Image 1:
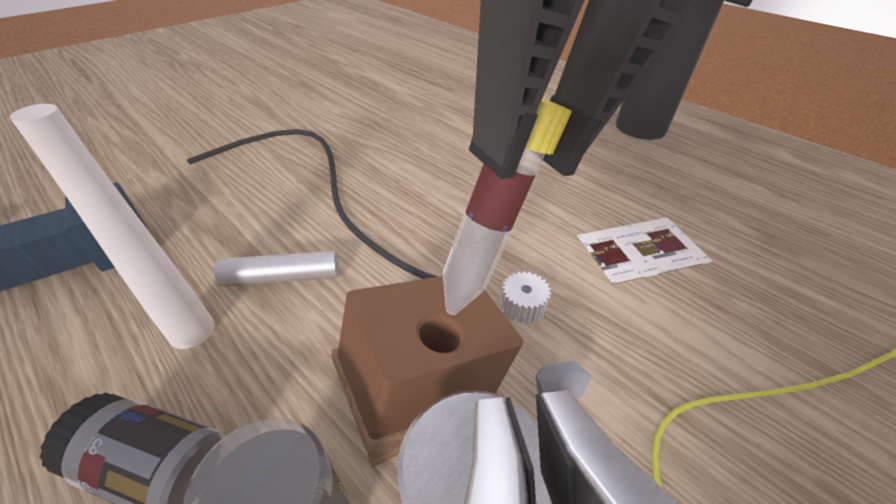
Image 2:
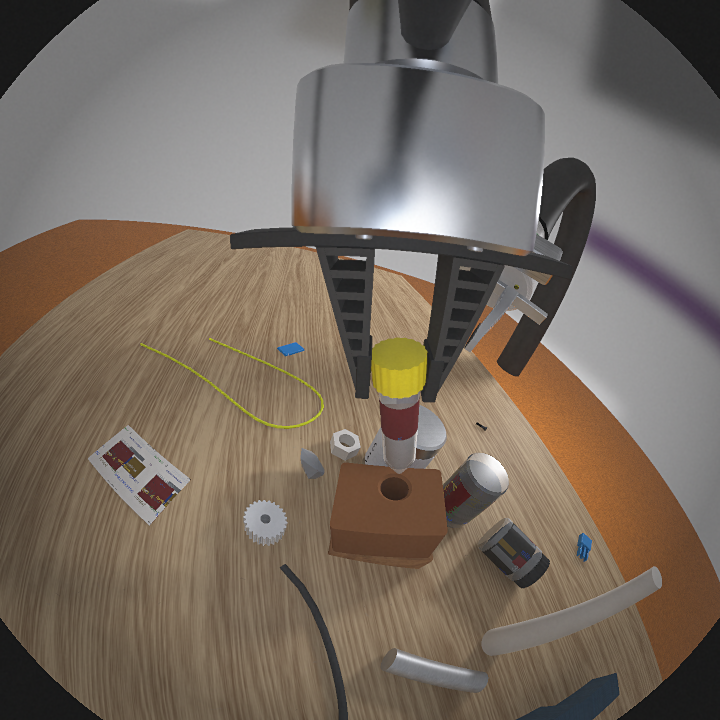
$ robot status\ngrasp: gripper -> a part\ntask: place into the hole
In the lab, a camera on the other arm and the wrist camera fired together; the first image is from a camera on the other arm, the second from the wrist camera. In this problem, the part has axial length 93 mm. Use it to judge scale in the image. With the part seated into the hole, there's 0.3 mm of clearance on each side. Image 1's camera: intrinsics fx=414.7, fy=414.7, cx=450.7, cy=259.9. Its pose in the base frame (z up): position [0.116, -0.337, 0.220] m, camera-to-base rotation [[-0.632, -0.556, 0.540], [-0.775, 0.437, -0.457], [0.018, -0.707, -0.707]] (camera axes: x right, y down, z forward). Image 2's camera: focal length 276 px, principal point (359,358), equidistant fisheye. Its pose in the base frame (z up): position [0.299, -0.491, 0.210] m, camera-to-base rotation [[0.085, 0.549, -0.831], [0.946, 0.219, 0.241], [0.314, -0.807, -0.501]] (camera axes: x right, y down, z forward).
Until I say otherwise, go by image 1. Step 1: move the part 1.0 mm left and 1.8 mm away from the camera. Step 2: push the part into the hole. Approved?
Not yet. Swing the part's tail end 10° toward the camera, pivoting on its tip. Then make that move, and push it straight in.
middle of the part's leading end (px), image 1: (451,311)
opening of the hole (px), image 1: (440,333)
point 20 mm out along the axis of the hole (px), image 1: (452,303)
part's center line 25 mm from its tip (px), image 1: (470,264)
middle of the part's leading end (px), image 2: (399,470)
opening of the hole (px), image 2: (395,487)
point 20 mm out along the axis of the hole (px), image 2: (399,470)
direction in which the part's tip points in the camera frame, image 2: [0.10, 0.81, 0.58]
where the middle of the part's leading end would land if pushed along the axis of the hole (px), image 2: (395,484)
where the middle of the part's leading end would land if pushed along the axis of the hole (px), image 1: (441,336)
